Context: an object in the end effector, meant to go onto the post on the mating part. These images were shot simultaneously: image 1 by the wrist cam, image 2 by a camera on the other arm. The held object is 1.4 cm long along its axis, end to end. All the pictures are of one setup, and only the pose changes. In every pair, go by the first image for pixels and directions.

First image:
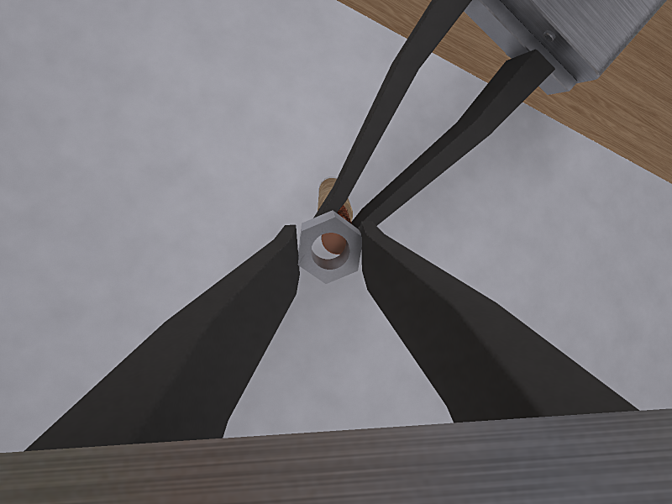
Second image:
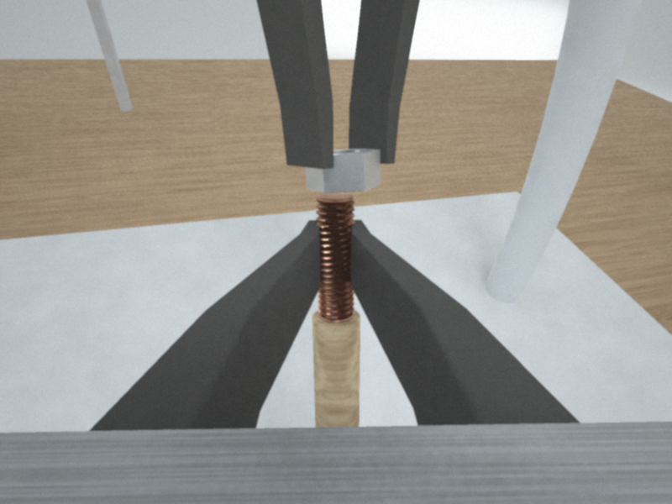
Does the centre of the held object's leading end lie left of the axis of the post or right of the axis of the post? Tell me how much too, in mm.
Left, 4.8 mm
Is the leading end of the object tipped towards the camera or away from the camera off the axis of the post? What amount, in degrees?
Towards, 1°
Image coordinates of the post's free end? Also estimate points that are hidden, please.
(338, 239)
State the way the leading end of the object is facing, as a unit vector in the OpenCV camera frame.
[-0.10, -0.31, 0.94]
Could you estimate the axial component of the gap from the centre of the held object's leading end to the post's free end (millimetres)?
3.2 mm

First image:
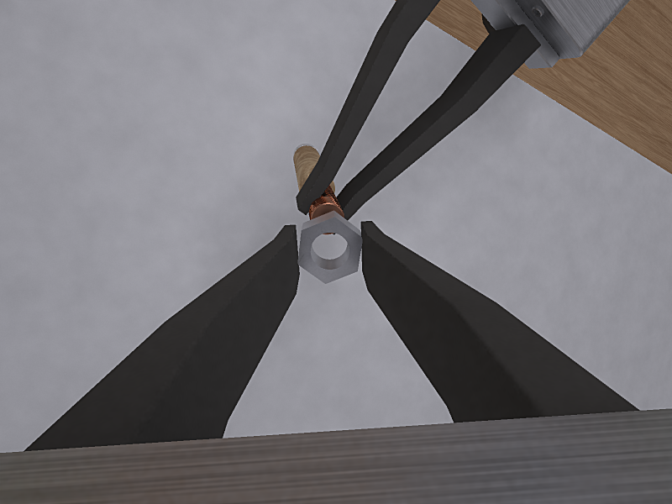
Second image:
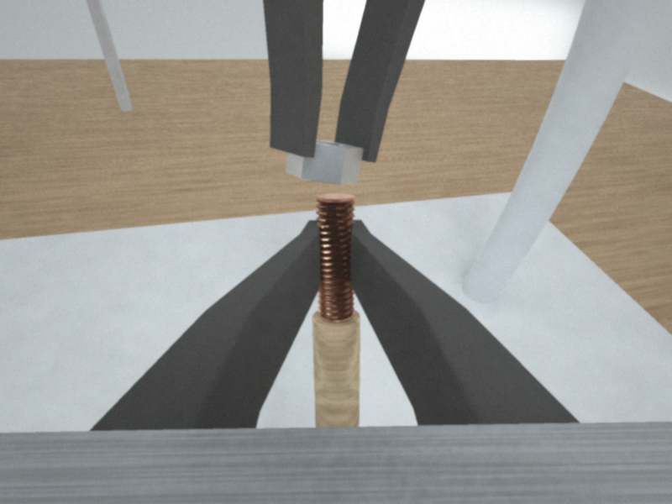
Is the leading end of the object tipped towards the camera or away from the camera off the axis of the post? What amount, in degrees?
Away, 8°
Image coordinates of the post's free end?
(327, 219)
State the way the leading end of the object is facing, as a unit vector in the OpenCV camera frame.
[-0.04, -0.30, 0.95]
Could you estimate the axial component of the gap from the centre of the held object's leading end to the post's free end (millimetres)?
6.6 mm

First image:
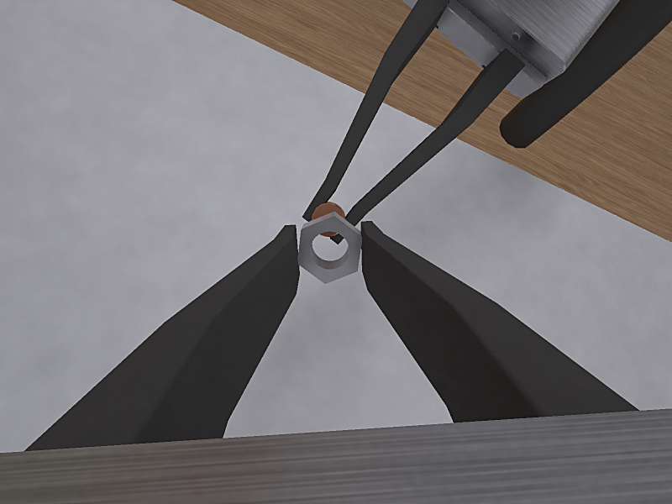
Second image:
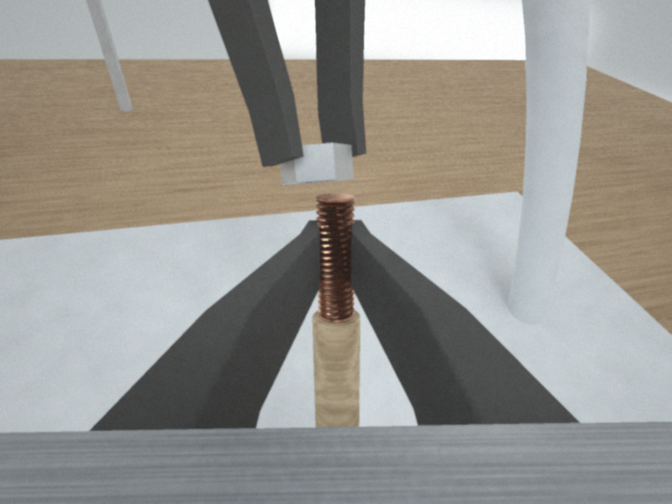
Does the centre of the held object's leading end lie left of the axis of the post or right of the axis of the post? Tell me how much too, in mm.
Right, 0.7 mm
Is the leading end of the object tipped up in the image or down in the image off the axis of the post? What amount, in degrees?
Up, 9°
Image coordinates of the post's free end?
(328, 219)
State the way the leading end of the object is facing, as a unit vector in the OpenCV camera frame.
[-0.01, -0.24, 0.97]
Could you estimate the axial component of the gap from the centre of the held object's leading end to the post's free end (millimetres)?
4.6 mm
